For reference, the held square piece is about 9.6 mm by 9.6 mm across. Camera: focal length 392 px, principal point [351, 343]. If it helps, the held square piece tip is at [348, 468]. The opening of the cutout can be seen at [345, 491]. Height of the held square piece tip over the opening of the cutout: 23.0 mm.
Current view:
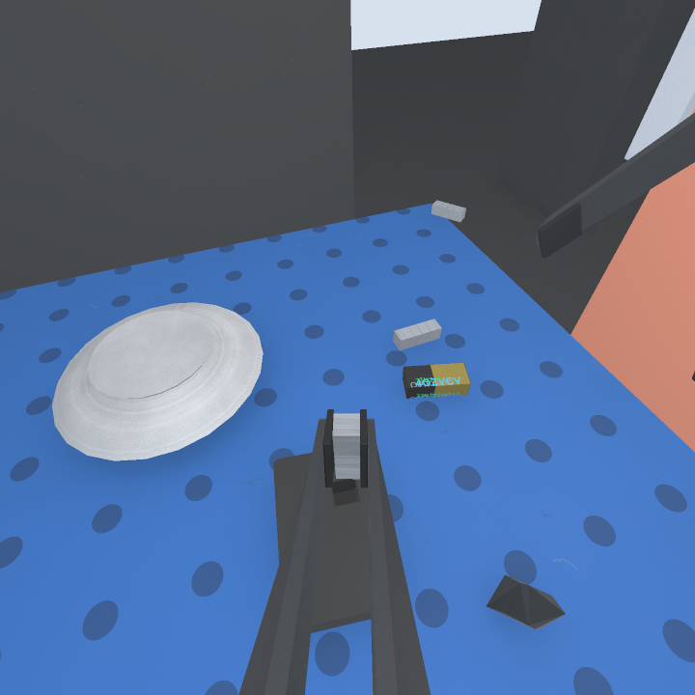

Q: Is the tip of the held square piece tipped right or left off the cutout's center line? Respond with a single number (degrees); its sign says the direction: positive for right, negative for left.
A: -1
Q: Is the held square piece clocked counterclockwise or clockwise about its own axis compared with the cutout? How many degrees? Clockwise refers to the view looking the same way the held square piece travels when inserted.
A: Clockwise, 11°
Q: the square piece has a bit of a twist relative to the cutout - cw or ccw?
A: cw
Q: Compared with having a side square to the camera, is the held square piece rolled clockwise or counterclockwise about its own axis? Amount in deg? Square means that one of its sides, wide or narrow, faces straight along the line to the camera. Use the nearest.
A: Clockwise, 3°
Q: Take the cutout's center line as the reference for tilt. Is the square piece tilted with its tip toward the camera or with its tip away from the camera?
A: It's tilted 4° with its tip toward the camera.
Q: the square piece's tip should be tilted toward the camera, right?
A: no
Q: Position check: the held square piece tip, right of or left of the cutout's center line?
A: Right
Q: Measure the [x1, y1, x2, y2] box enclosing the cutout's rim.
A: [331, 477, 359, 505]
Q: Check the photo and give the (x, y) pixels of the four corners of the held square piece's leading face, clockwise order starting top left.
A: [336, 457], [360, 457], [360, 479], [335, 478]
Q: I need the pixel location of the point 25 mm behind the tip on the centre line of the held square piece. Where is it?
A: [346, 432]
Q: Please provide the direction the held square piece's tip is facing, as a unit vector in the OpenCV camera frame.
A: [0.01, 0.74, 0.68]
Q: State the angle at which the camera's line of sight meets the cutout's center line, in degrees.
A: 23°
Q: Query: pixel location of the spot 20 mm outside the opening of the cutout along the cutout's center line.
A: [343, 471]
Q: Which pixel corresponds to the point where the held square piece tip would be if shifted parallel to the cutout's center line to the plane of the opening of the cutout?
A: [349, 491]
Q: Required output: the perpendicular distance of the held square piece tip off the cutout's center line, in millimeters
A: 2 mm
